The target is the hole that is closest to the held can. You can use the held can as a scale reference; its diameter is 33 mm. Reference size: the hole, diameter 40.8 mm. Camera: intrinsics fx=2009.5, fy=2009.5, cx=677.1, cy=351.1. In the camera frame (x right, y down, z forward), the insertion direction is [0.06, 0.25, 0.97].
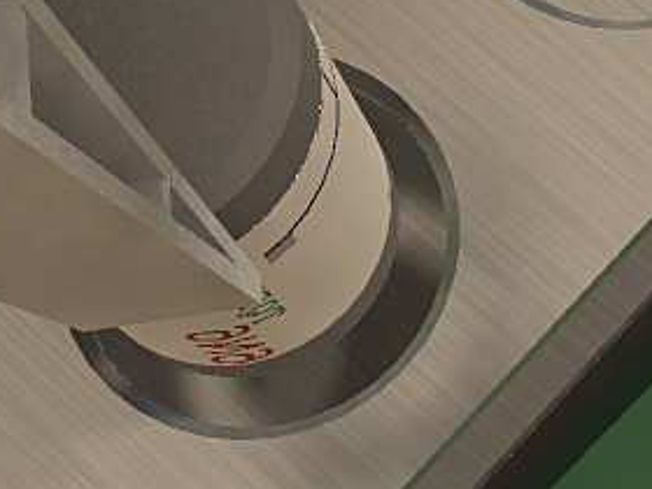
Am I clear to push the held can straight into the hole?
Yes. It's lined up and straight, so push it straight in.
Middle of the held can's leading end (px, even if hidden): [249, 231]
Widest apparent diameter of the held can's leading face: 274 px
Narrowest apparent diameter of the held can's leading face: 252 px
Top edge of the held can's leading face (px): [256, 103]
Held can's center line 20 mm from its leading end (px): [195, 167]
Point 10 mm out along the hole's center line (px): [231, 210]
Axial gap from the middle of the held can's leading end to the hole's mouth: 3 mm
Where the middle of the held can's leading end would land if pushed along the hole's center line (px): [256, 239]
